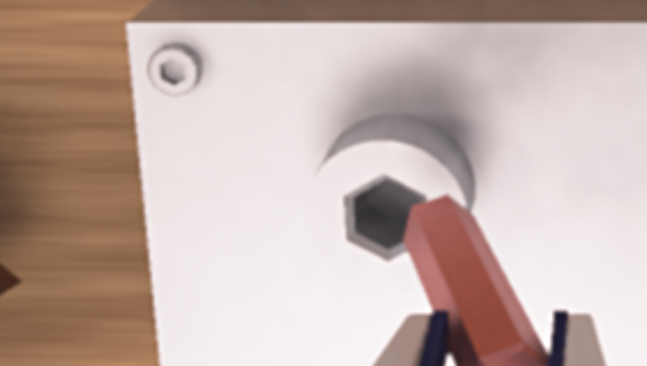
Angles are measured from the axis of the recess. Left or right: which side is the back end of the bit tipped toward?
Right
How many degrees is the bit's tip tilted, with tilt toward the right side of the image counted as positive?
-16°
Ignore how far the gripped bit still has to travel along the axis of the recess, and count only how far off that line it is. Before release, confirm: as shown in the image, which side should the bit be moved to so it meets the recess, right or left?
Left
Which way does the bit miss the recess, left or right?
right
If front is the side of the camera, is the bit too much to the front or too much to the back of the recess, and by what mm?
Too much to the front, 4.6 mm.
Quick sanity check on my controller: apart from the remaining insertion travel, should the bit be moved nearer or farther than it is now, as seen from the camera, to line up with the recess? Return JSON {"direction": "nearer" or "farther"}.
{"direction": "farther"}
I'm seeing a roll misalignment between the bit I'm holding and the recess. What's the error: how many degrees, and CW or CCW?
15° CW
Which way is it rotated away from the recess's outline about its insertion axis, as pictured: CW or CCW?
CW
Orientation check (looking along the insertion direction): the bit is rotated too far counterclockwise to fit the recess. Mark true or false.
False
